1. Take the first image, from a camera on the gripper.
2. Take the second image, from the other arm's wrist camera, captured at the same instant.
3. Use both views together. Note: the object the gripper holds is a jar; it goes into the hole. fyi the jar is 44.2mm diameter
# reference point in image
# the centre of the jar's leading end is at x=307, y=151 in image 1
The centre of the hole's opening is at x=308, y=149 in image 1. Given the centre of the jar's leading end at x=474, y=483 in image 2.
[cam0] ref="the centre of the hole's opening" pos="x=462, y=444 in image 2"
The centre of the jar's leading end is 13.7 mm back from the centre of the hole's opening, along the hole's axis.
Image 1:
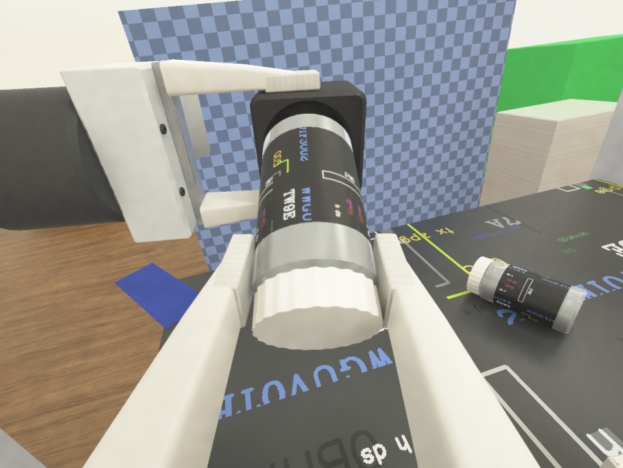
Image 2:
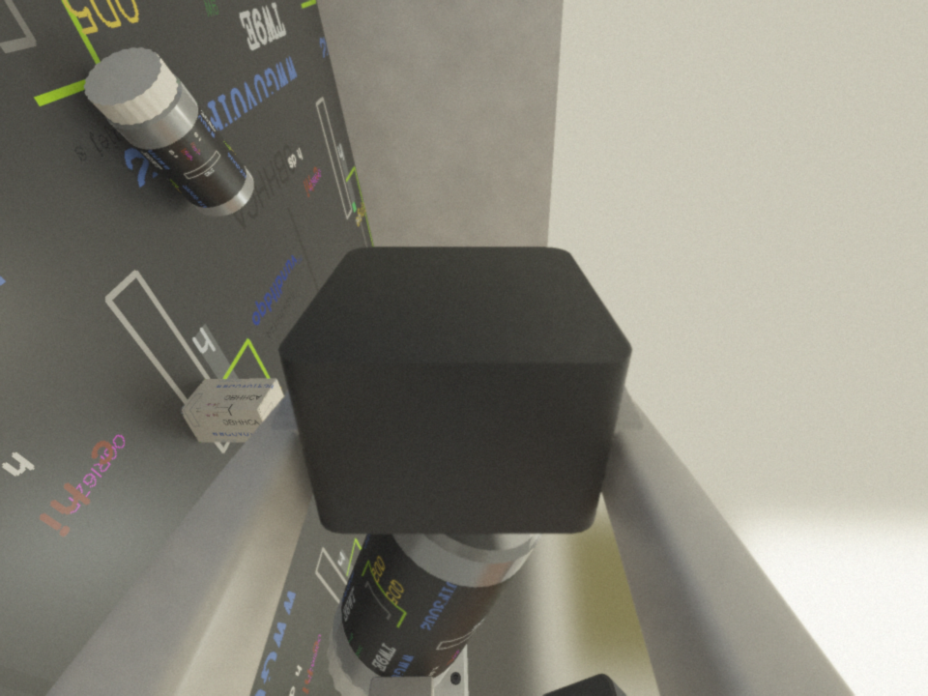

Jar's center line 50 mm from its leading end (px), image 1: x=312, y=231
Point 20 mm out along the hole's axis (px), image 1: x=309, y=161
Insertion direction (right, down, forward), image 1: [-0.04, -0.54, 0.84]
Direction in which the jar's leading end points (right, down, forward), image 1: [-0.05, -0.81, 0.59]
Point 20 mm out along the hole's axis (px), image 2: x=463, y=497
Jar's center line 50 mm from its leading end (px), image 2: x=418, y=586
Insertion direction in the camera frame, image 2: [0.00, -0.87, -0.50]
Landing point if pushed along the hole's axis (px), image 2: x=474, y=446
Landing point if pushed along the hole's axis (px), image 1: x=306, y=143
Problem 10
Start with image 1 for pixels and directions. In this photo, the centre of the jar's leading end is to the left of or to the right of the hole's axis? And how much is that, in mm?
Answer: Left, 0.5 mm
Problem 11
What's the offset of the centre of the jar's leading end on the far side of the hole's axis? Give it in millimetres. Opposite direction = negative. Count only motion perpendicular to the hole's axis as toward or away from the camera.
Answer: -3.1
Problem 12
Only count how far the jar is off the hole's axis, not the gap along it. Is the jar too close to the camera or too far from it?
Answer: Too close
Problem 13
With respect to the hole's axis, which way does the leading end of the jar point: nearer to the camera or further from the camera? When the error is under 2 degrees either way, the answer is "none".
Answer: Nearer
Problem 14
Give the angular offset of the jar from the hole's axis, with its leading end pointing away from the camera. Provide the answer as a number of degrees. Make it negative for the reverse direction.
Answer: -21
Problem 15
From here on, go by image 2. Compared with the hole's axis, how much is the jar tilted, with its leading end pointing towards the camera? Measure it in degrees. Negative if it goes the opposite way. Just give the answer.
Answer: -1
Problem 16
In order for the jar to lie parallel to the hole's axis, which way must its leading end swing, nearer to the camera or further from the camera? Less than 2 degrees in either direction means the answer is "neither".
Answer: neither
